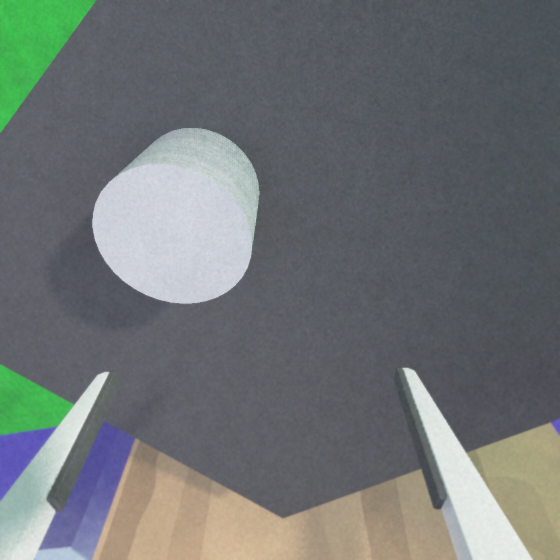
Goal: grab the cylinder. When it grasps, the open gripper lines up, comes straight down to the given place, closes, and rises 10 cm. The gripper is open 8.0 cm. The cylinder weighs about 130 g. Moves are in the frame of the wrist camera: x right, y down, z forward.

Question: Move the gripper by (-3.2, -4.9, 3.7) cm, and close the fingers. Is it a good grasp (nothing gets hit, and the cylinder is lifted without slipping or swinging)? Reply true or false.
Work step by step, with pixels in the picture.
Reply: Open fingertips: (78, 227) and (281, 222)
Their height above the table: 4.4 cm
Way in: clear.
The fingers overlap it by 0.8 cm from their tips.
Width at the pads: 5.8 cm
Once gripped, the pads press on it head-on.
Weight: about 130 g
Center of mass: (188, 213), 0.3 cm horizontally from the middle of where it's gripped
The pads can hold that.
Answer: true
